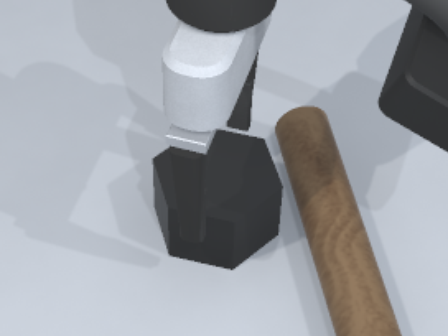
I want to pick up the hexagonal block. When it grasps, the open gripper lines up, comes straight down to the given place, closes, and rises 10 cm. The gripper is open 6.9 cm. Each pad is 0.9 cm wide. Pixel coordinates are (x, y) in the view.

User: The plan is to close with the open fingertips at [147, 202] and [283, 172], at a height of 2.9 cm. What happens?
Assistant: It's held firmly, and lifts cleanly.
